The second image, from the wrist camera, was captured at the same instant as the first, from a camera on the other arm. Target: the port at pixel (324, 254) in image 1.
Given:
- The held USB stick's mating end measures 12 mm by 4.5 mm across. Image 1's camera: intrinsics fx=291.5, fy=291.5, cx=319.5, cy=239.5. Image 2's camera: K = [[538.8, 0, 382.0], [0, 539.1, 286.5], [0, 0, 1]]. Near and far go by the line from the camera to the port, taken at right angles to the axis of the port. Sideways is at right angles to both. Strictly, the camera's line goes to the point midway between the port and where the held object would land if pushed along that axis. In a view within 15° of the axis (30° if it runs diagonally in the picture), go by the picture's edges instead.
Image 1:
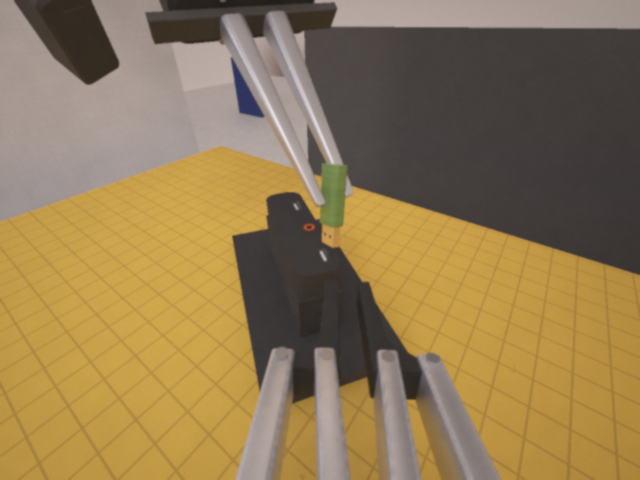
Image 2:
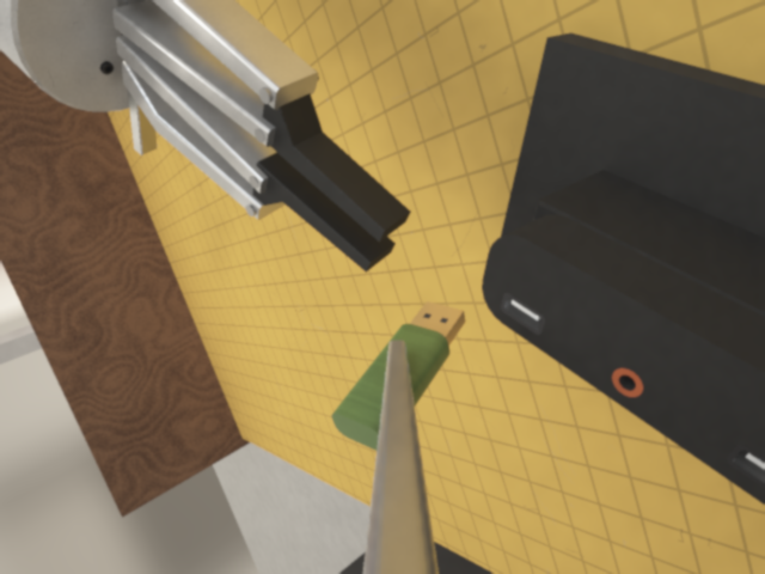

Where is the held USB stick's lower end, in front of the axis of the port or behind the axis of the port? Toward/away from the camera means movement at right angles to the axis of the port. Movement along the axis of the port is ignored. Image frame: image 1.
in front
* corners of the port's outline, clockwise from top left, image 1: (317, 249), (324, 248), (331, 259), (324, 261)
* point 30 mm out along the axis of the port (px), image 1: (324, 215)
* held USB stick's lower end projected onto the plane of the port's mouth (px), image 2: (488, 287)

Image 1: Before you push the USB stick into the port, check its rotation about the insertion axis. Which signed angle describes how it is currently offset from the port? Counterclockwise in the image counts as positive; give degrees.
+11°
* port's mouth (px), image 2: (522, 313)
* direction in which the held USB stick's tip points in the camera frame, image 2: [0.53, -0.61, 0.59]
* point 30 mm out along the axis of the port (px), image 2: (451, 358)
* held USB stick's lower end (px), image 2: (446, 311)
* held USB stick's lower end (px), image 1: (330, 244)
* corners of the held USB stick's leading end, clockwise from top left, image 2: (426, 300), (464, 310), (466, 321), (429, 312)

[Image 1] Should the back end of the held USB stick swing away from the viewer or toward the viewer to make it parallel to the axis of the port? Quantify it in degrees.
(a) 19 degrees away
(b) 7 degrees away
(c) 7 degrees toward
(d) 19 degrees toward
d
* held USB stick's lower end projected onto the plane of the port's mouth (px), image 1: (329, 267)

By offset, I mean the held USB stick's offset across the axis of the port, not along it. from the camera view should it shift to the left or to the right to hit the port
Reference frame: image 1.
to the left

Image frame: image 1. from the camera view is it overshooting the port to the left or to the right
to the right
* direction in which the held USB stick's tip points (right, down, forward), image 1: [-0.04, 0.95, 0.31]
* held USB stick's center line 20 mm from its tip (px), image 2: (411, 359)

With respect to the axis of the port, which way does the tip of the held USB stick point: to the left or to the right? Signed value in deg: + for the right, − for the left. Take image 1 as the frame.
-2
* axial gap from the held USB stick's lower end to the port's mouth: 19 mm
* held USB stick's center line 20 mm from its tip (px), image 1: (332, 210)

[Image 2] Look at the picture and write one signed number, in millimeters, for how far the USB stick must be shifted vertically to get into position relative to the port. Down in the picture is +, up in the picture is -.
+12 mm

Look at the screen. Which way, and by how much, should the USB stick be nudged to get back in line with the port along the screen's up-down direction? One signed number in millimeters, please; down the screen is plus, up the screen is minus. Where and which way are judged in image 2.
+12 mm
